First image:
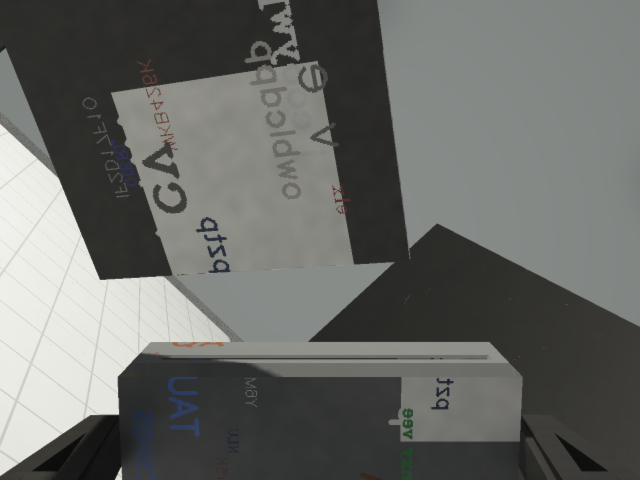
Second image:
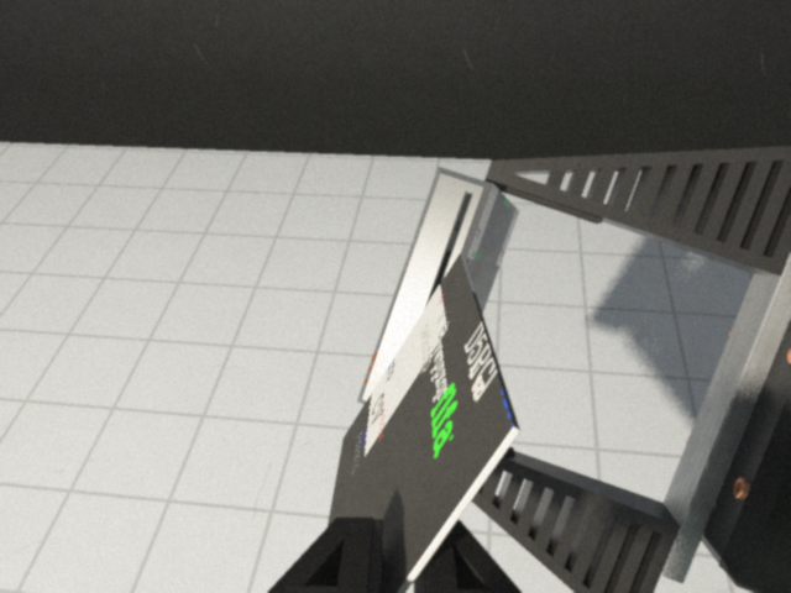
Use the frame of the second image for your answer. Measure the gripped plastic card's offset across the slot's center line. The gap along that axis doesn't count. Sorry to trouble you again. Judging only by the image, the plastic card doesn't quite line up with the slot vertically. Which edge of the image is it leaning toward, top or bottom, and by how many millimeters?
Bottom, 12.4 mm
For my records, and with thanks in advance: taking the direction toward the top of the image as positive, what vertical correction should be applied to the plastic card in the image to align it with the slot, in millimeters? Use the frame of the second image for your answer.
+12.4 mm
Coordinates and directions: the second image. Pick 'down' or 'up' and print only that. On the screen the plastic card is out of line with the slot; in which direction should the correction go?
up
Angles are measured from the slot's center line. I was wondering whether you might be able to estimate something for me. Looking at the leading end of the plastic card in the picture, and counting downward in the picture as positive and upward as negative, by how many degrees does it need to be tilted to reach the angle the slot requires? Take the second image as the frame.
+16.1°
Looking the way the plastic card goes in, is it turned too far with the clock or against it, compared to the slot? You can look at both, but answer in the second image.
With it
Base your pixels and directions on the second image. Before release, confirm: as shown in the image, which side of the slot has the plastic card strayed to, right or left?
Left
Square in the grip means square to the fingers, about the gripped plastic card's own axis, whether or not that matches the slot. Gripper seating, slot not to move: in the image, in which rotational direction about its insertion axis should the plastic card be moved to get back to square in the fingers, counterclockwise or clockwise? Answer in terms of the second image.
Counterclockwise
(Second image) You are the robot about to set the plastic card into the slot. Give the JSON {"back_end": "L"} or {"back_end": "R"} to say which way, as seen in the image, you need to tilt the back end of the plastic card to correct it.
{"back_end": "L"}
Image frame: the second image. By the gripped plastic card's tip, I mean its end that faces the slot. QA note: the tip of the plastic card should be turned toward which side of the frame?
Right
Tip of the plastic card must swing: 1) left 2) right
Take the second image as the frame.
2
